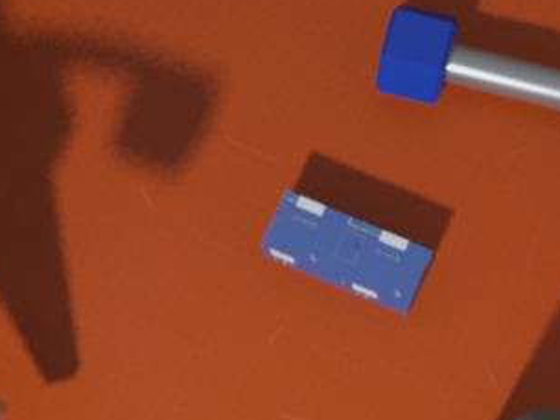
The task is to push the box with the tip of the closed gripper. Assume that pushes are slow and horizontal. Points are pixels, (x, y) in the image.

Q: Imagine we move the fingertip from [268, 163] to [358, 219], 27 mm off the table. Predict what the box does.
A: It slides along with almost no turn.
